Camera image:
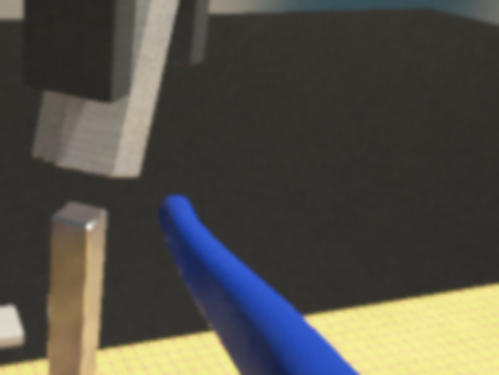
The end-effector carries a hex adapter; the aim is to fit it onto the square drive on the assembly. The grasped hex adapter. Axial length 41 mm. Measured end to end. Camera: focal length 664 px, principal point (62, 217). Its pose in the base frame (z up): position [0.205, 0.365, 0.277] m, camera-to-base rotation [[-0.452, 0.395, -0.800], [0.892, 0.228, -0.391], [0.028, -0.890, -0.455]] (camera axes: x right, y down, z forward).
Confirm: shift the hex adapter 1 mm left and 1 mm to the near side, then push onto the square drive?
Not yet. Swing the hex adapter's back end 9° left and 17° to the near side, pivoting on its leading end. Turn it 22° clockwise, as seen from its back end. Then make that move, and guide it straight on.
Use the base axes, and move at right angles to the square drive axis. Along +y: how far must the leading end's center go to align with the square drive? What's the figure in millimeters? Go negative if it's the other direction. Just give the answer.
0
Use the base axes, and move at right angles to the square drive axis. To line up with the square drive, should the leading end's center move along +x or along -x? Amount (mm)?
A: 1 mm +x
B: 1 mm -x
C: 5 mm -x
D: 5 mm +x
A
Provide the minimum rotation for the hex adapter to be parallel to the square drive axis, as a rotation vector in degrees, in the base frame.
[2, 19, 0]
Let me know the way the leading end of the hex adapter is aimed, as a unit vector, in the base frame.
[0.33, -0.03, -0.94]
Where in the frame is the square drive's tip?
(79, 212)
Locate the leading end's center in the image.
(84, 165)
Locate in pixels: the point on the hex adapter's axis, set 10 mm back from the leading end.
(94, 119)
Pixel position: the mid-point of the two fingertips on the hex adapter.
(119, 72)
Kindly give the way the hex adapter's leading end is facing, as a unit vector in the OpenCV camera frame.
[-0.20, 0.96, 0.18]
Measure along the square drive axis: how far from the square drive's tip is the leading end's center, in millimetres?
11 mm
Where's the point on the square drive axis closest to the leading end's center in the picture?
(81, 167)
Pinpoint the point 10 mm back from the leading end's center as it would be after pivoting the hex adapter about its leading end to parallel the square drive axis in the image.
(87, 121)
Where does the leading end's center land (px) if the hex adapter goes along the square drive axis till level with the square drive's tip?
(82, 210)
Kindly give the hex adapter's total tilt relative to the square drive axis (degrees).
19°
